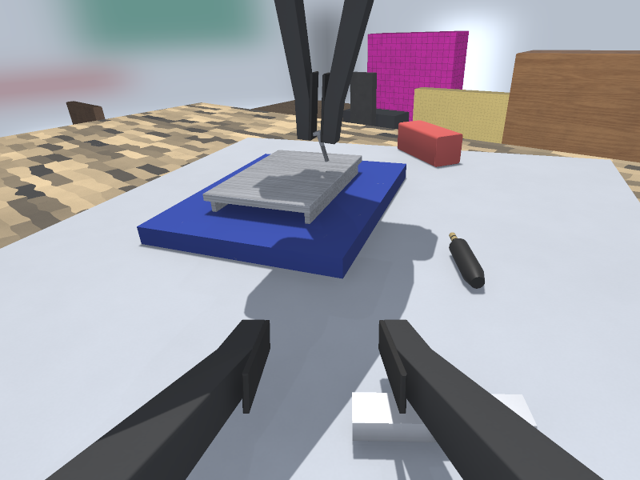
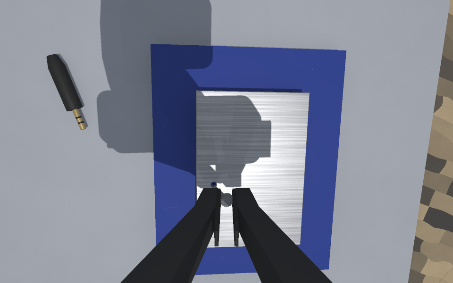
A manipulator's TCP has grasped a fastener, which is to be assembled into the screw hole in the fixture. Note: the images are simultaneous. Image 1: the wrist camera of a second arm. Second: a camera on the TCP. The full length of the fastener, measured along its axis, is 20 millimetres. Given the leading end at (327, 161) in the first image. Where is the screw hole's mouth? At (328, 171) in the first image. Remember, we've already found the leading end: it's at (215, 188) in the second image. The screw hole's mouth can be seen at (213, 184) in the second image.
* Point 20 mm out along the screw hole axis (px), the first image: (327, 141)
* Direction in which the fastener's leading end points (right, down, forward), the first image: [0.30, 0.89, 0.35]
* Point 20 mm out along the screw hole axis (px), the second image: (215, 196)
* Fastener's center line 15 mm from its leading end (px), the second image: (223, 197)
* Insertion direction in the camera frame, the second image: [-0.08, -0.15, 0.99]
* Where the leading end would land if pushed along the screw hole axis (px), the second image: (214, 184)
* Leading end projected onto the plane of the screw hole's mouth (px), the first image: (327, 171)
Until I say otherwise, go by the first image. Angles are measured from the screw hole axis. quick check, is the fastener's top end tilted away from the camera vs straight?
yes
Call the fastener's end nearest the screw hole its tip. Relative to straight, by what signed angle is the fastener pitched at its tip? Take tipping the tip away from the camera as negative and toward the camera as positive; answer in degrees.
+6°
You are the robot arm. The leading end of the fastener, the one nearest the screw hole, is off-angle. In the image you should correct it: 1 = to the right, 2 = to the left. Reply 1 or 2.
2
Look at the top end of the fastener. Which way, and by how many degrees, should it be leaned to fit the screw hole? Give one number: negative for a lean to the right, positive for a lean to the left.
-15°
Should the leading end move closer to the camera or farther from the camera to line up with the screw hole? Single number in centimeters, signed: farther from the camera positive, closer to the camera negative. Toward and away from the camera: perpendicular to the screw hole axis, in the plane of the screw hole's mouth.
-0.02
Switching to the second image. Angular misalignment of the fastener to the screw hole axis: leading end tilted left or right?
Left
